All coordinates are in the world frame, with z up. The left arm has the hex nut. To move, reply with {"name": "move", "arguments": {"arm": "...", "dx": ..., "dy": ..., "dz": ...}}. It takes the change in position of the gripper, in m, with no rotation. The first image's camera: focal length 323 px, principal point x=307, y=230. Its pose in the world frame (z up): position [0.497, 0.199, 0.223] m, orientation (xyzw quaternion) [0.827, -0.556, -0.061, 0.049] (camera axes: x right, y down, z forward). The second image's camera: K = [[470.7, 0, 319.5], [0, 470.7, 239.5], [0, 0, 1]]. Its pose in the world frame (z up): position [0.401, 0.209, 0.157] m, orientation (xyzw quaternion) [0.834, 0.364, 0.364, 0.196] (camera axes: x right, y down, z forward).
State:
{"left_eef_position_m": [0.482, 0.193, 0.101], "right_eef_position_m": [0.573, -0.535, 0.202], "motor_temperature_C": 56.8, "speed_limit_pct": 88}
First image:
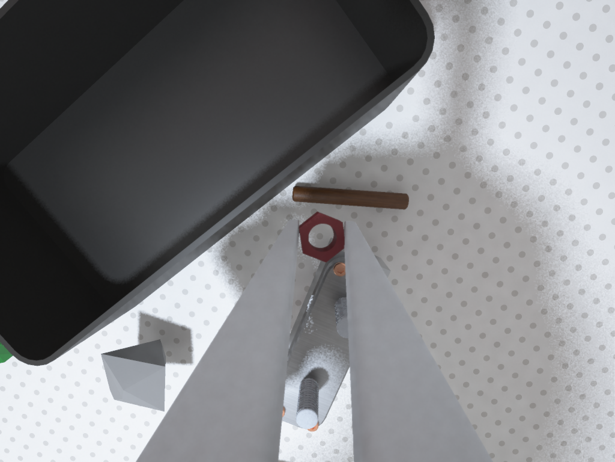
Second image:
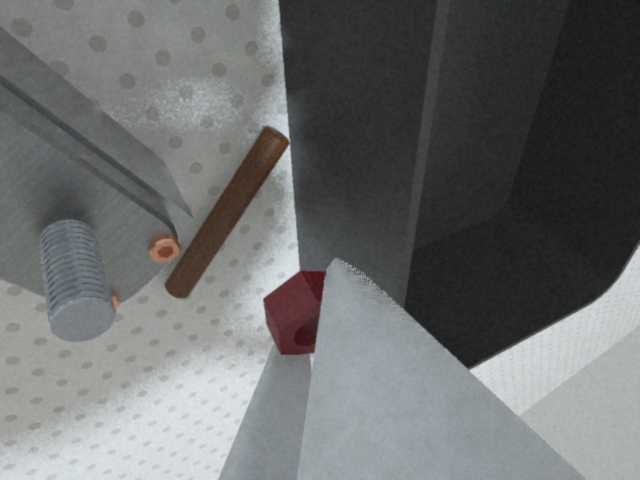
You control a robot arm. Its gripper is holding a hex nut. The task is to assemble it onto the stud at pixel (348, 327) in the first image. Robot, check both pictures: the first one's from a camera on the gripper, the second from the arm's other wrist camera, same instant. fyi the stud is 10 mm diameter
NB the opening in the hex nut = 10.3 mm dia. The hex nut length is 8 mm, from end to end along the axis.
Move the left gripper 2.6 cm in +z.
{"name": "move", "arguments": {"arm": "left", "dx": 0.000, "dy": 0.000, "dz": 0.026}}
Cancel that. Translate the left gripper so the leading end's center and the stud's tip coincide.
{"name": "move", "arguments": {"arm": "left", "dx": -0.031, "dy": -0.025, "dz": -0.001}}
